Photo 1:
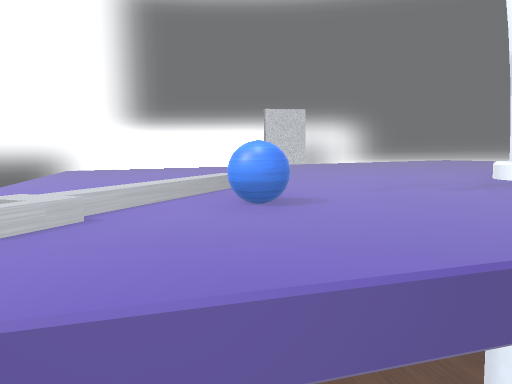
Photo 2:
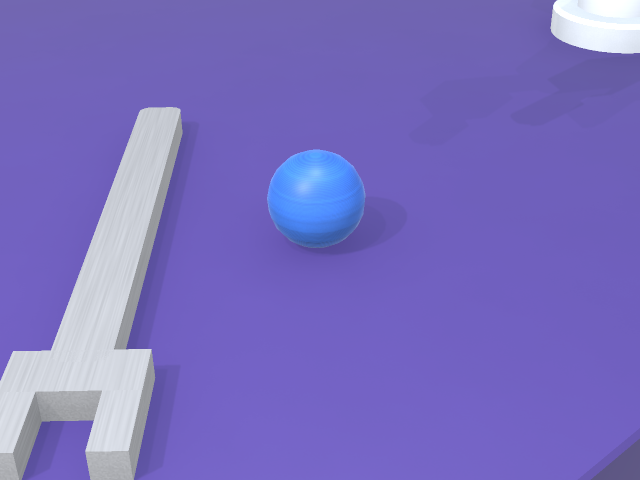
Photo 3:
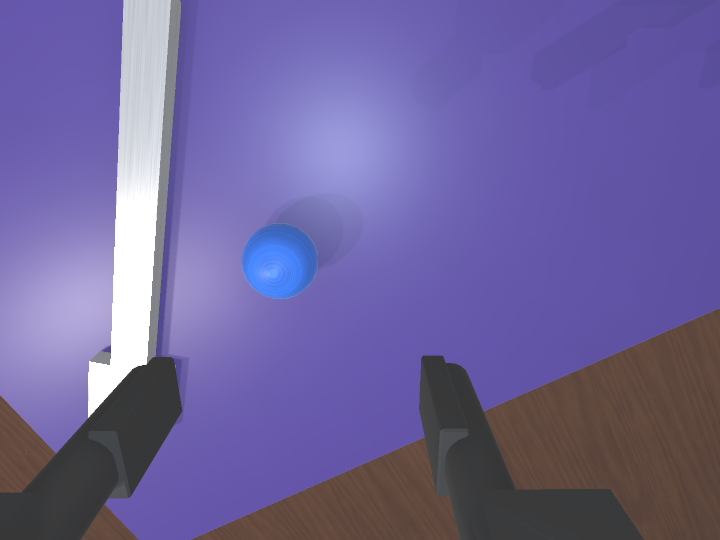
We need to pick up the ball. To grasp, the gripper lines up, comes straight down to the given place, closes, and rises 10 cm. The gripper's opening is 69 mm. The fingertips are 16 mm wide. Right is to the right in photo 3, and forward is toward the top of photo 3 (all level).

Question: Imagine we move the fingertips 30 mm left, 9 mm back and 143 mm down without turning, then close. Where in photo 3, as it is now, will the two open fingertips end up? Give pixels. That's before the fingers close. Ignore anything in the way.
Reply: (222, 260) and (338, 260)

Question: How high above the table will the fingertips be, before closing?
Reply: 24 mm

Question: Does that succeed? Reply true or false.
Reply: true

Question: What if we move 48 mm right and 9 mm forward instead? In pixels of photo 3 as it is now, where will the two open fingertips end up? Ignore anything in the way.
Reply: (345, 355) and (592, 354)

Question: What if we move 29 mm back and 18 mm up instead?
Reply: (167, 514) and (423, 512)

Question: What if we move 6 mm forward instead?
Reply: (176, 367) and (420, 366)

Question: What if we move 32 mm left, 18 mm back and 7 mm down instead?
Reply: (94, 421) and (313, 420)
